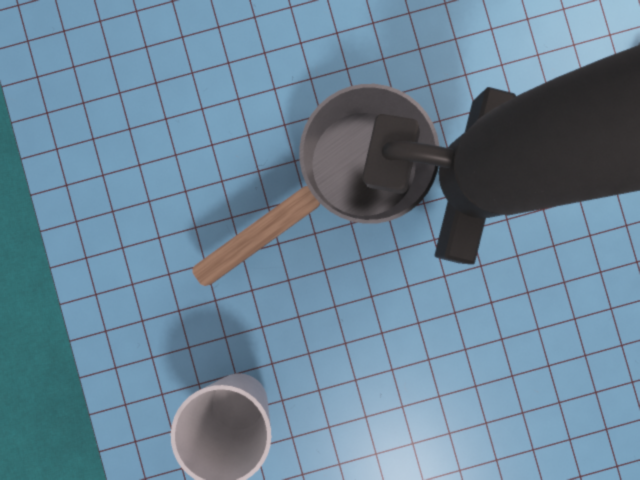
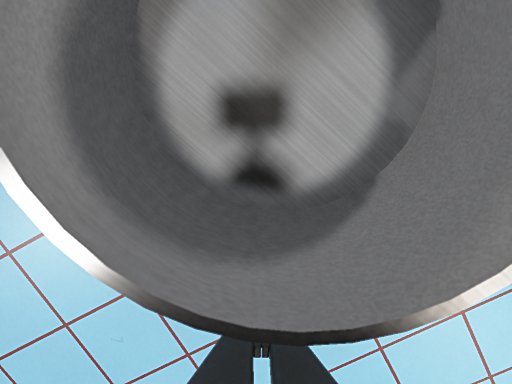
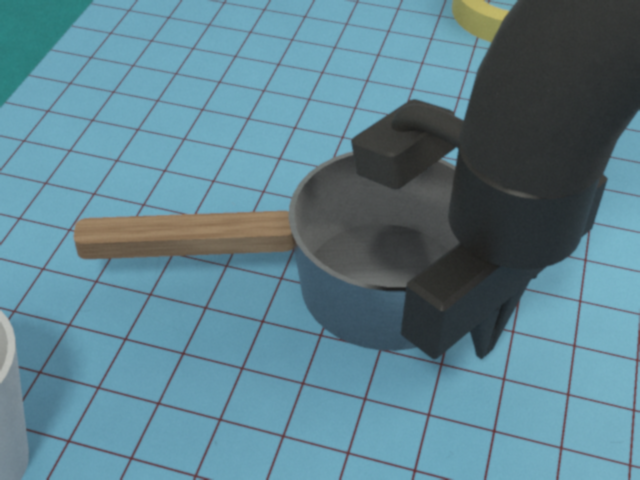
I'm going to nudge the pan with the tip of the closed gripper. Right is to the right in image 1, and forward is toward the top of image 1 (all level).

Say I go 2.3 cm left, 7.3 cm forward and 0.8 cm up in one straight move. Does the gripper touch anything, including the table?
Yes.
